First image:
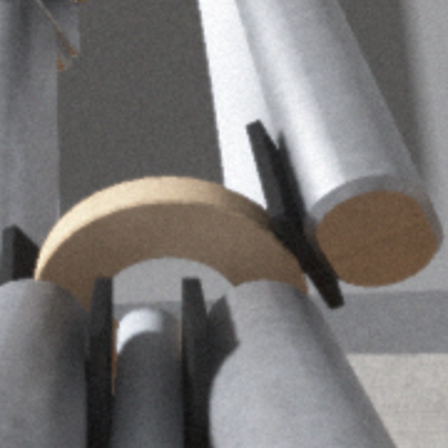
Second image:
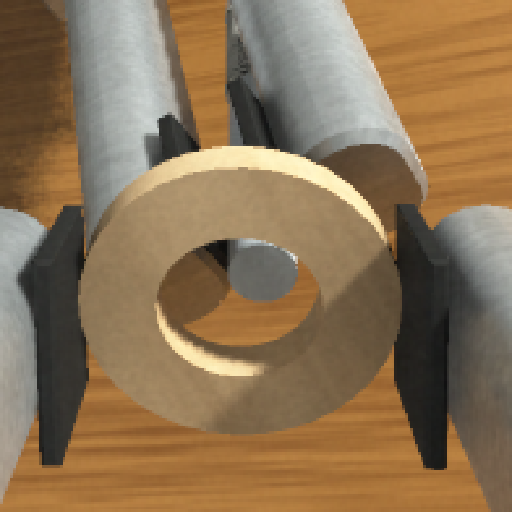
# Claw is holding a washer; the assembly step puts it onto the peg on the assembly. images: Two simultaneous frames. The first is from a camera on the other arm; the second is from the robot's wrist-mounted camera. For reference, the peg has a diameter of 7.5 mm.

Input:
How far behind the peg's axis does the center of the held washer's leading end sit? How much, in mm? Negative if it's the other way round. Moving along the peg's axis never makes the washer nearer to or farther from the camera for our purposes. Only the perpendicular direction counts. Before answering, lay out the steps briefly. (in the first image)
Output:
The first image: leading end at (169, 314), peg at (150, 331)
The second image: leading end at (238, 281), peg at (262, 273)
Let g be the gap along the axis, d the offset away from the first image's camera, and s the offset to the right in the first image
s ≈ 2.2 mm
In the first image it looks 2.0 mm out along the axis: 0.69 g - 0.73 d + 0.01 s = 2.0
In the second image it looks 0.7 mm out along the axis: 0.6 g + 0.72 d + 0.35 s = 0.7
Solving: g = 1.5 mm, d = -1.3 mm
Answer: -1.3
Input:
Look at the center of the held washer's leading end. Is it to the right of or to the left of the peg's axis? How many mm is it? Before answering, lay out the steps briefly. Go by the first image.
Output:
Leading end at (169, 314), peg at (150, 331)
Gap along the axis ≈ 1.5 mm
Pushed straight on, it lands at (169, 323)
Its miss has a component of 18.9 px to the right
Scale that way ≈ 8.58 px/mm
Offset = 18.9 / 8.58 = 2.2 mm
Answer: 2.2 mm right
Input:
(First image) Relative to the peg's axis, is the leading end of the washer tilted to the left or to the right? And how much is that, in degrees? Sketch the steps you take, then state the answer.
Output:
Leading end at (169, 314)
10 mm back along its center line: (169, 259)
If it were straight, that would be at (169, 260)
The difference has a component of 0.4 px to the left
At about 7.81 px/mm, that's 0.4 / 7.81 = 0.1 mm
Its tail end leans asin(0.1 / 10) = 1° that way, so its leading end points to the right
Answer: 1° right
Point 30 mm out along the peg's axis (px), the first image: (154, 187)
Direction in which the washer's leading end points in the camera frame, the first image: [-0.04, 0.48, -0.88]
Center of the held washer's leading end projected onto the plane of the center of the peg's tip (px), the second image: (238, 272)
